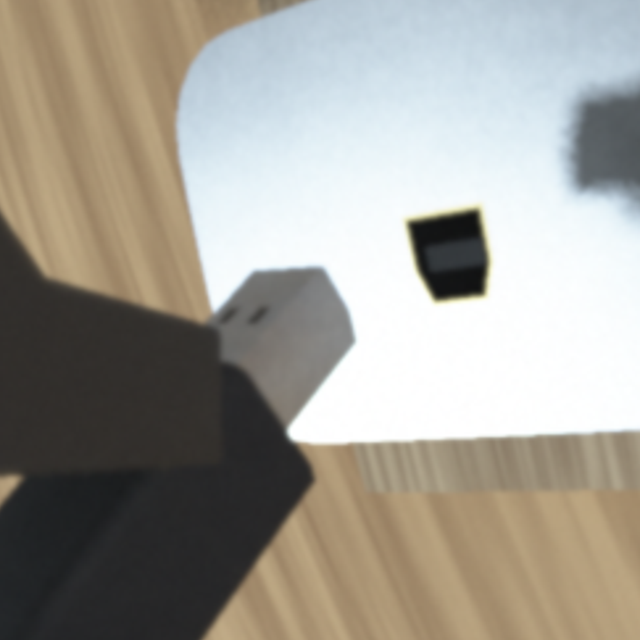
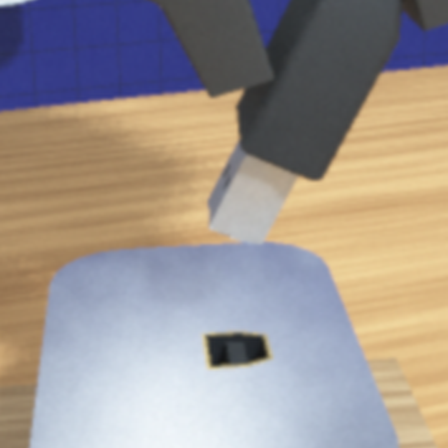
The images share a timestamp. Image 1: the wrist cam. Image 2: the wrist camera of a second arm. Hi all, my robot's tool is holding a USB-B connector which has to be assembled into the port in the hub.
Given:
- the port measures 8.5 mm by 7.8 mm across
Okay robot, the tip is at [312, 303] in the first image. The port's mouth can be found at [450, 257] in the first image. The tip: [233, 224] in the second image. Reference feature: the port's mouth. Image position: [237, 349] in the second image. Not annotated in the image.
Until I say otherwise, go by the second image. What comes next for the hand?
Tilt the USB-B connector's rear end 26° left and 3° away from the camera, pivoting on its tip. Roll it 3° counterclockwise, as seen from its rear end. Then slide it straight in.
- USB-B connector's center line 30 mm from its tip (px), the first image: [62, 617]
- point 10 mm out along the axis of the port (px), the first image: [377, 282]
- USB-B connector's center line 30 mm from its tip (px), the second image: [343, 18]
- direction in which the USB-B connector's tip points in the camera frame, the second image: [-0.44, 0.85, 0.29]
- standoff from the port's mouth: 17.6 mm
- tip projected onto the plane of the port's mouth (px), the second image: [235, 349]
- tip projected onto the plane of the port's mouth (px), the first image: [450, 255]
